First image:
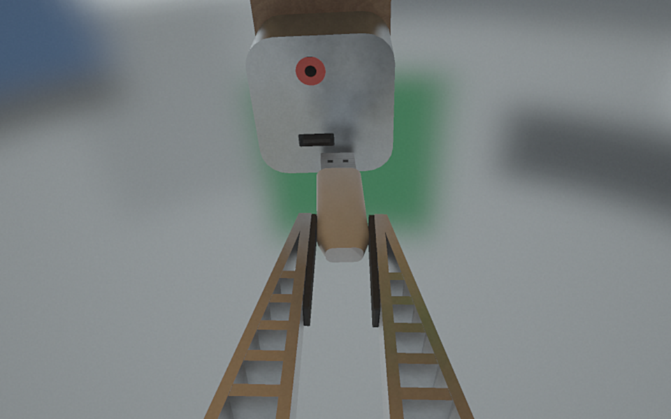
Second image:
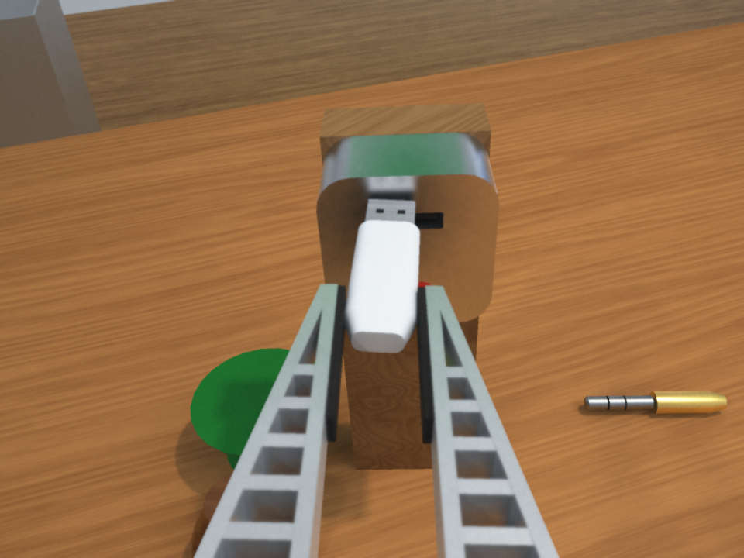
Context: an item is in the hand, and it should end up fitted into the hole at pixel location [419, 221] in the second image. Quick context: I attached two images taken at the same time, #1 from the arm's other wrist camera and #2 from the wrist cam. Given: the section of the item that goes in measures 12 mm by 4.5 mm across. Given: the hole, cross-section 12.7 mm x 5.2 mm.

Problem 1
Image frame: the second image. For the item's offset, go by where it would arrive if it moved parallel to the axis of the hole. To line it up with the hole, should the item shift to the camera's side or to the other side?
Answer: the other side
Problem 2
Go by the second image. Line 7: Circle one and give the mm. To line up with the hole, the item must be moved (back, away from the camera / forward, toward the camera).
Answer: Back, away from the camera, 6 mm
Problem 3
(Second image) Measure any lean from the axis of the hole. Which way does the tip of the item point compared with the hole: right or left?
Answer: Right
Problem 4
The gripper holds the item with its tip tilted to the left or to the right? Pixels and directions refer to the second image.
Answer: The tip is tilted to the right.
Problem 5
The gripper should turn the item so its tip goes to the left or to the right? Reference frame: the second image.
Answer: So the tip goes to the left.
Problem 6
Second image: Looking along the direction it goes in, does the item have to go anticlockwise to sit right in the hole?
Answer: Yes
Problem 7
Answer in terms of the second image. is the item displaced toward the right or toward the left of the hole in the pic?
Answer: toward the left
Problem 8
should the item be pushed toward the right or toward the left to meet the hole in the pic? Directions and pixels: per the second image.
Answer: toward the right
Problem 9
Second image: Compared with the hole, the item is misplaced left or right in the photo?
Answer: Left
